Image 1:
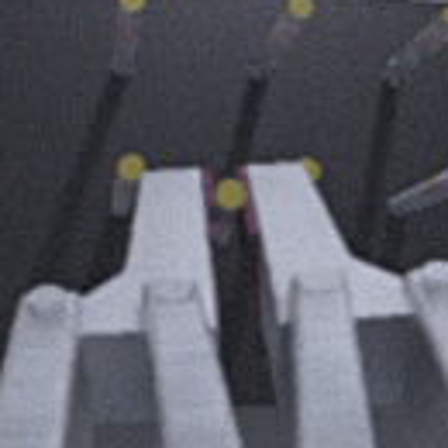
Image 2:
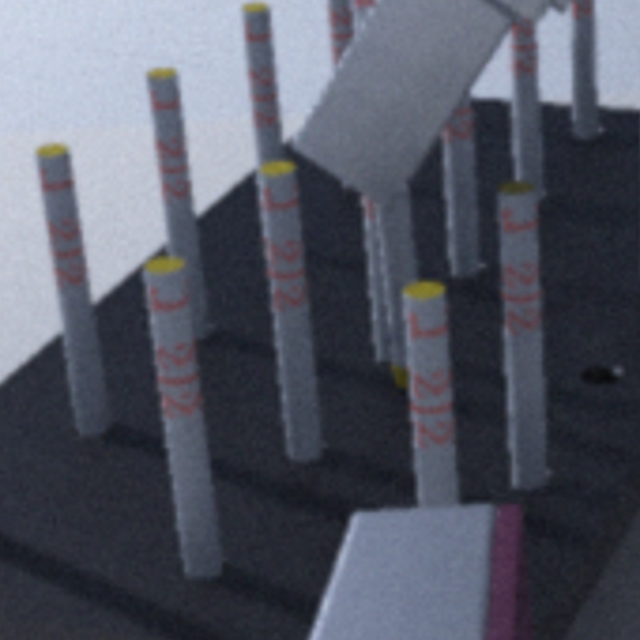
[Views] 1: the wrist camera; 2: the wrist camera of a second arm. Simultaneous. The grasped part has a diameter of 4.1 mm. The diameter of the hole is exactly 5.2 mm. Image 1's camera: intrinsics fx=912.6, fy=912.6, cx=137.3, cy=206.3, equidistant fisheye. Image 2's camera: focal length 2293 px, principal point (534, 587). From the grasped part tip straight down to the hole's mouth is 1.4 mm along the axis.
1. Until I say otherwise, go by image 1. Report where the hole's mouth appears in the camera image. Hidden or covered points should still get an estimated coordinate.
(266, 348)
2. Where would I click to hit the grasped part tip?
(217, 236)
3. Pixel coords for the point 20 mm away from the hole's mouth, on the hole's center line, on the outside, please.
(288, 348)
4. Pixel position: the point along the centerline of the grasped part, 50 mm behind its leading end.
(229, 200)
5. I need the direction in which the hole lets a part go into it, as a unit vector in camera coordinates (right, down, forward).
[-0.06, 0.15, 0.99]
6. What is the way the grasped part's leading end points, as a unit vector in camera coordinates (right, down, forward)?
[0.05, 0.14, 0.99]
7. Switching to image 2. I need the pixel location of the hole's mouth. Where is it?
(600, 374)
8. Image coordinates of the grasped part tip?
(411, 380)
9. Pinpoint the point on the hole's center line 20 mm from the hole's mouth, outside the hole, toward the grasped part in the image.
(597, 230)
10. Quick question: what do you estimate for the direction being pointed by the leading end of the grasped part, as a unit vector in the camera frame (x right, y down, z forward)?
[0.06, 0.80, 0.60]
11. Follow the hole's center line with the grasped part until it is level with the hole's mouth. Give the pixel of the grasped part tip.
(412, 390)
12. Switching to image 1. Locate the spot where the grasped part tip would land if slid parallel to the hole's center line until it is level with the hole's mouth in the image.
(216, 237)
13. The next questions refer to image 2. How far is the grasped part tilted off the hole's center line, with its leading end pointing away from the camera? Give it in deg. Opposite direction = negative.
6
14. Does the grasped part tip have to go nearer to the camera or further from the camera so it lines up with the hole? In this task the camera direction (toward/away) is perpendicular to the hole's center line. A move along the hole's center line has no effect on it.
Further
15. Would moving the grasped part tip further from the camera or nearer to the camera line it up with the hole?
Further
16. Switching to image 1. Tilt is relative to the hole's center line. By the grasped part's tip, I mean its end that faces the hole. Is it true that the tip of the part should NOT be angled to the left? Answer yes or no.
no
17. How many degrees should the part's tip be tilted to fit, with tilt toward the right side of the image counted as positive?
-6°
